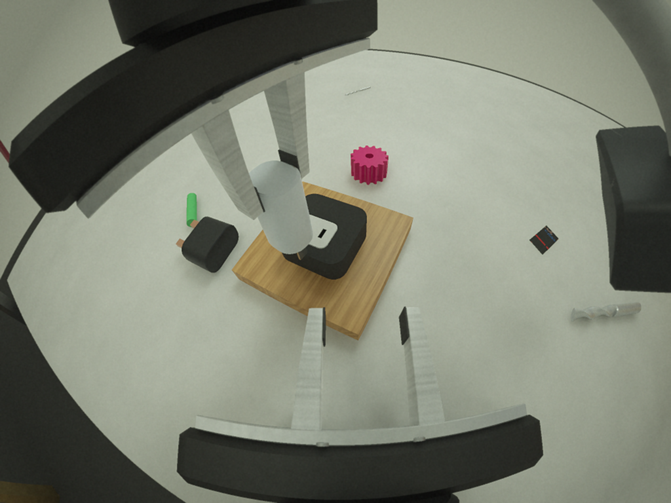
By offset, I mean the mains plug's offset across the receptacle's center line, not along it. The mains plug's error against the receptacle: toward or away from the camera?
Toward

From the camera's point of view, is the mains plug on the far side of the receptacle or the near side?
The near side

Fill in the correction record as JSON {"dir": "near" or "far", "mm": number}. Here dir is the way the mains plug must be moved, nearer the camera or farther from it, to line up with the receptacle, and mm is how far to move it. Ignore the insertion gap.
{"dir": "far", "mm": 13.3}

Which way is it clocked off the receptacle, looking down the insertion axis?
Clockwise

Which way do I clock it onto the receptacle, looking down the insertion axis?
Counterclockwise

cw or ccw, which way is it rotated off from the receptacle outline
cw

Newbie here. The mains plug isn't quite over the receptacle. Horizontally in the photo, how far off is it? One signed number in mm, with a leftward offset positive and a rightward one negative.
+14.6 mm
